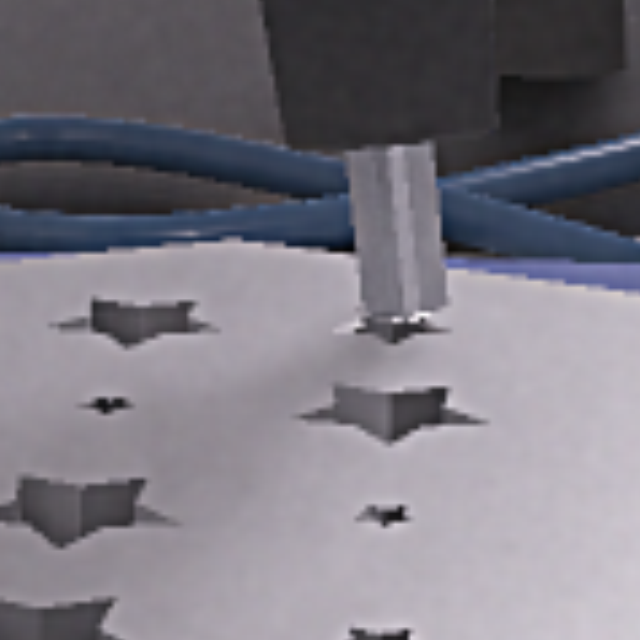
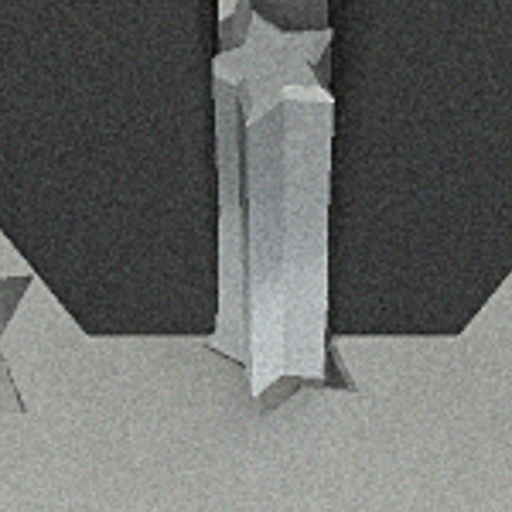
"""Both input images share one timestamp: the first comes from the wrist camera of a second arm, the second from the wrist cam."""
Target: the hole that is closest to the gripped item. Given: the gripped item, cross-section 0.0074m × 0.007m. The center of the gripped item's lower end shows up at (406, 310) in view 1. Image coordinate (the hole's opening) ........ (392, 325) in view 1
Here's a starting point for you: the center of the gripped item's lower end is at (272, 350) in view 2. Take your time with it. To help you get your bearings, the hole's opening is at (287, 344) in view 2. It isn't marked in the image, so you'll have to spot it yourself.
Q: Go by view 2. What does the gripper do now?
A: Swing the gripped item's back end 7 deg nearer to the camera, pivoting on its tip. Move the gripped item 1 mm to the right and 1 mm further from the camera. Then guide it straight in.
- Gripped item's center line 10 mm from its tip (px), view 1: (394, 199)
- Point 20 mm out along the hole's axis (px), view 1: (396, 101)
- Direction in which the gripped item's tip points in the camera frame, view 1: [0.13, 0.92, 0.38]
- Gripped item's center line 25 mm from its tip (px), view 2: (271, 99)
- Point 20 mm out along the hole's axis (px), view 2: (293, 193)
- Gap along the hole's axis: 2 mm
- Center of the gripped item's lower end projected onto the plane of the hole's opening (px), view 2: (271, 360)
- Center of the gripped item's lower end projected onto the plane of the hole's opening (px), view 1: (406, 329)
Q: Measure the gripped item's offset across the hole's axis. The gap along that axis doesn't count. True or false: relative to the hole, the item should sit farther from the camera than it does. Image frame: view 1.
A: True
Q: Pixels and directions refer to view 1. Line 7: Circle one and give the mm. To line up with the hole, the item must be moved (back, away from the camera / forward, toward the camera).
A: Back, away from the camera, 1 mm
